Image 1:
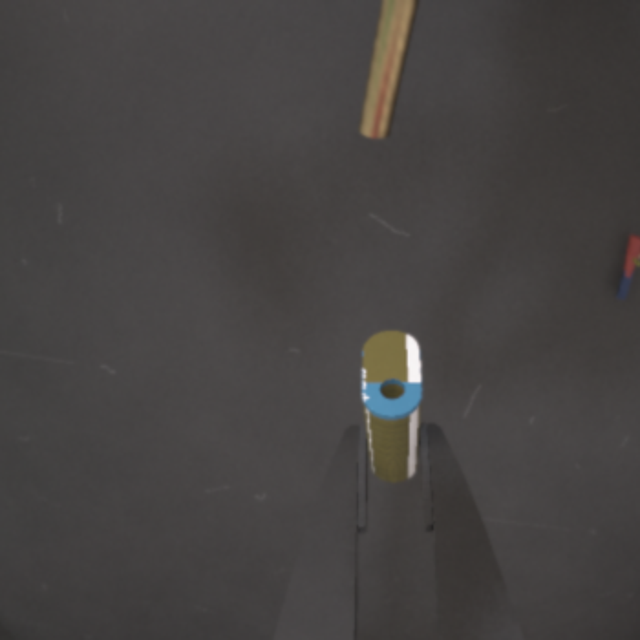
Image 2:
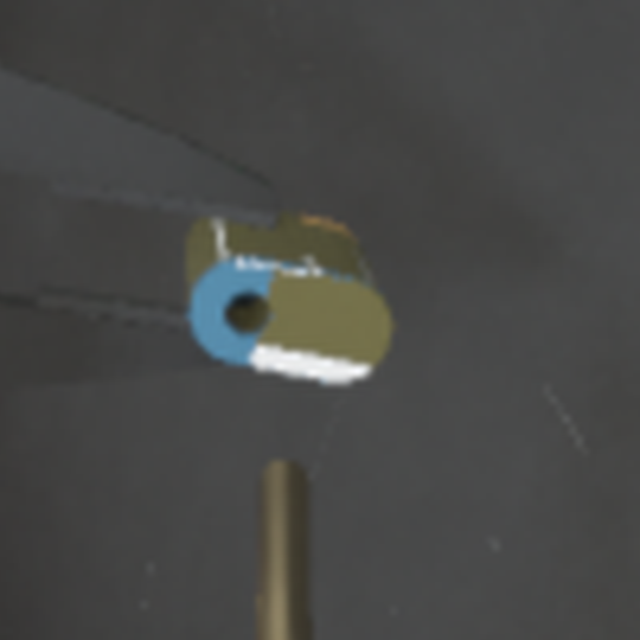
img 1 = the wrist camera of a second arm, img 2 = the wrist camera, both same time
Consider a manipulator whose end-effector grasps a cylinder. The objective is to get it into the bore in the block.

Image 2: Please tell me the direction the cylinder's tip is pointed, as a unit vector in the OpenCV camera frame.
[0.01, -0.65, 0.76]
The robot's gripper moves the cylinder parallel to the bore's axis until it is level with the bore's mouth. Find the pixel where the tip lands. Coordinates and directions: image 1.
[385, 389]
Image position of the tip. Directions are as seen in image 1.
[374, 131]
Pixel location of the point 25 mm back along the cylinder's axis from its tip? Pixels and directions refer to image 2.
[284, 630]
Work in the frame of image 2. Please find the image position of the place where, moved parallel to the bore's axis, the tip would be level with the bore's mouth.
[249, 302]
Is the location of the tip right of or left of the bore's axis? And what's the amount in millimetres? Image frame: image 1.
left, 1.7 mm
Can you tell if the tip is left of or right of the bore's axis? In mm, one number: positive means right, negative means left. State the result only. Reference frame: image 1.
-1.7
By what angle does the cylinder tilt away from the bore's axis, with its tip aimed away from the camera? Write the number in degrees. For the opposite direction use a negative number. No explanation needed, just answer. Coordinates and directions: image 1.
2
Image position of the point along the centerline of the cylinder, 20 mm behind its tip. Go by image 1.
[398, 10]
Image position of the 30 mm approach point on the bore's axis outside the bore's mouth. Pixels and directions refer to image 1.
[390, 299]
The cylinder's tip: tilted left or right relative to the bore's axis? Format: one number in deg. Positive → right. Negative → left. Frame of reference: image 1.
-11
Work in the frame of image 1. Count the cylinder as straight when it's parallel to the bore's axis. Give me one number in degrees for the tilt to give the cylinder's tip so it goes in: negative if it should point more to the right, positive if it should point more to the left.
-11°
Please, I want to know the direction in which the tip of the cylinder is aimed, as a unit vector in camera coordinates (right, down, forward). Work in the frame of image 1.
[-0.17, 0.49, 0.86]
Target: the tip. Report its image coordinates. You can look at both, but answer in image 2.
[285, 480]
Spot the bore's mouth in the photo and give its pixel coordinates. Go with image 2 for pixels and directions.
[248, 314]
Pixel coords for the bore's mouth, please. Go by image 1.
[392, 389]
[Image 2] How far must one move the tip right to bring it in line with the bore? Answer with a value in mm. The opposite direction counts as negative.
-0.5
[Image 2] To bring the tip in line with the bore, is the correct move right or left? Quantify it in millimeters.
left, 0.5 mm
